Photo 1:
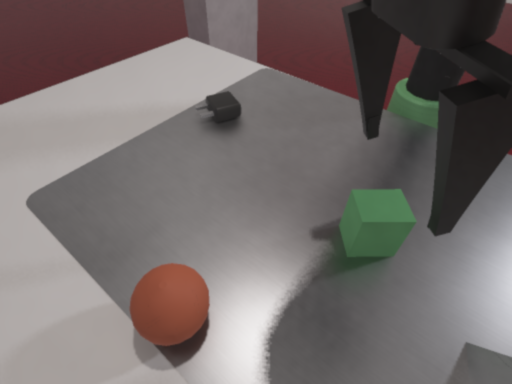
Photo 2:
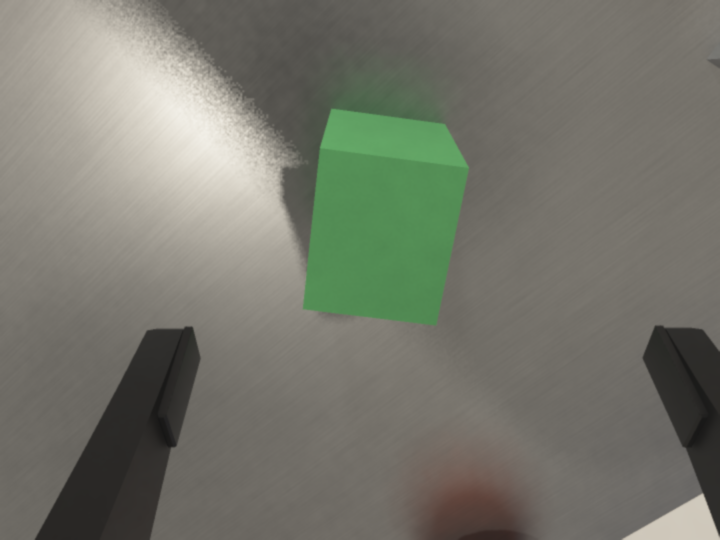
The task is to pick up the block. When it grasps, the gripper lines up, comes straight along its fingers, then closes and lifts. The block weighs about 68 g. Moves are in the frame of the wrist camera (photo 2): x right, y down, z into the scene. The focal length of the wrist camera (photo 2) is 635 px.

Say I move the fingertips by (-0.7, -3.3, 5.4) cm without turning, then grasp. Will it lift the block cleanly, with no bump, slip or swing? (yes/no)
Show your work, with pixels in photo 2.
Open fingertips: (223, 201) and (535, 200)
Their height above the table: 2.8 cm
Way in: clear.
The fingers overlap it by 2.4 cm from their tips.
Width at the pads: 3.6 cm
Once gripped, the pads press on it about 5° from head-on.
Weight: about 68 g
Center of mass: (379, 208)
The pads can hold that.
Answer: yes

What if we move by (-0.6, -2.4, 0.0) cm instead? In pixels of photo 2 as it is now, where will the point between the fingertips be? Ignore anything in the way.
(389, 218)

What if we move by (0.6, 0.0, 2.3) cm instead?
(438, 330)

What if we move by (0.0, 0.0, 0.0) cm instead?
(420, 341)
